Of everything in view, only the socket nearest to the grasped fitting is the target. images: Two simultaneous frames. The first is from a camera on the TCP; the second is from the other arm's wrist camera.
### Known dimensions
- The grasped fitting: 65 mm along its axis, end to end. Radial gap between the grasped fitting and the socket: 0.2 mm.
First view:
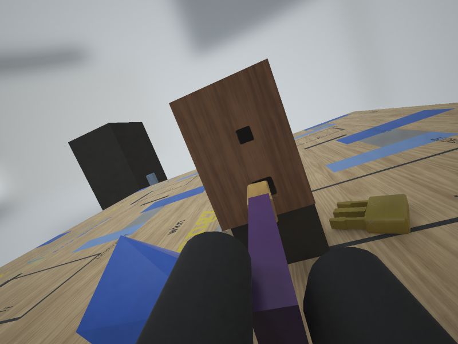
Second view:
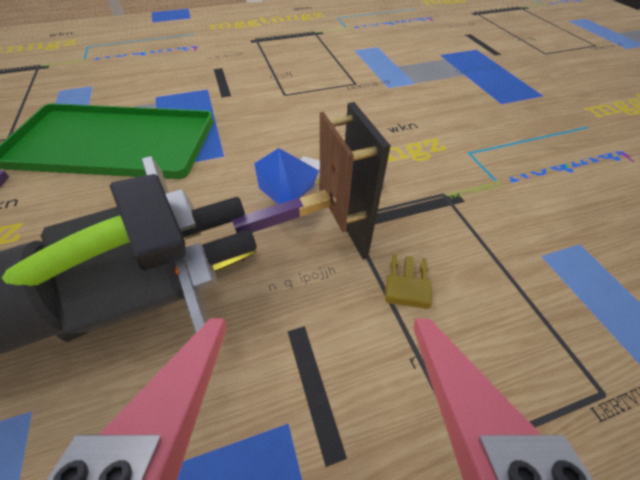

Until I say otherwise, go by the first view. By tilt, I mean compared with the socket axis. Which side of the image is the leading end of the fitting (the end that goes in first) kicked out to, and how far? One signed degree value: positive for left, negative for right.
3°
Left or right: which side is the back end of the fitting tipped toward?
Right
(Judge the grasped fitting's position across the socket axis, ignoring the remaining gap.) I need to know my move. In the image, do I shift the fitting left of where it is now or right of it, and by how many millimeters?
Right of it, 2.3 mm
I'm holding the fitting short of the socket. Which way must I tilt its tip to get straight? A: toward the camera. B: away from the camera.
B
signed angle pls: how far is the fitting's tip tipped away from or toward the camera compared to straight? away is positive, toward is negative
-2°
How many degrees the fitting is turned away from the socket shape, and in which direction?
5° clockwise
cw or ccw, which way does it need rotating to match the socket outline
ccw
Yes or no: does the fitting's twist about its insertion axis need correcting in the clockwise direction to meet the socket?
No
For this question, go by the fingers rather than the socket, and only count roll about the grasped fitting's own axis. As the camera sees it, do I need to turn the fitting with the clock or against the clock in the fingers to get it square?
with
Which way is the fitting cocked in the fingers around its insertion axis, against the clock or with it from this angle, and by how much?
Against the clock, 21°
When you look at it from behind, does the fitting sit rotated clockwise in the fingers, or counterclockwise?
counterclockwise
